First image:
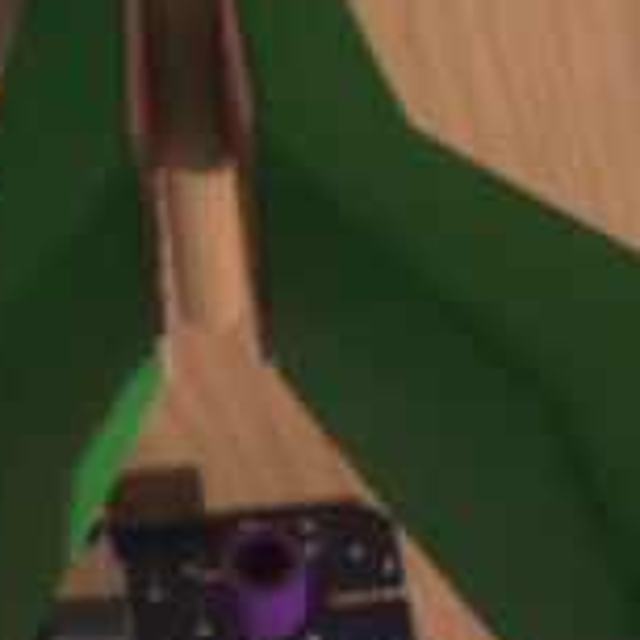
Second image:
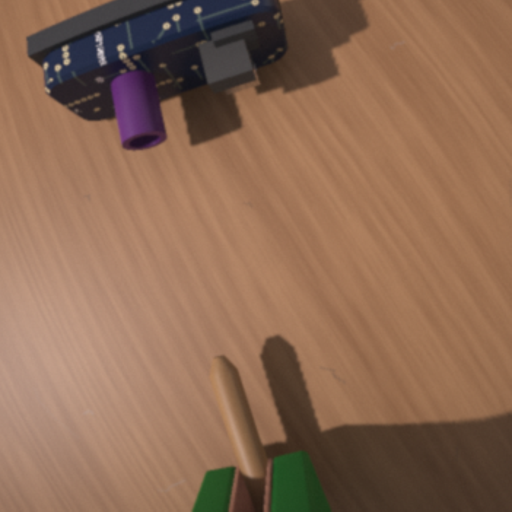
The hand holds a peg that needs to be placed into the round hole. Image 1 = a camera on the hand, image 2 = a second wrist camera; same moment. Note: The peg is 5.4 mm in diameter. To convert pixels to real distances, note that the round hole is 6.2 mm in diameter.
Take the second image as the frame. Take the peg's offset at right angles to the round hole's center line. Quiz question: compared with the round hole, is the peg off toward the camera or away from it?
Away from it

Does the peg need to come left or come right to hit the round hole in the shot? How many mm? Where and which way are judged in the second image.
Left, 3.4 mm

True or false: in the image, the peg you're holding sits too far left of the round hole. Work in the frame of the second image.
False
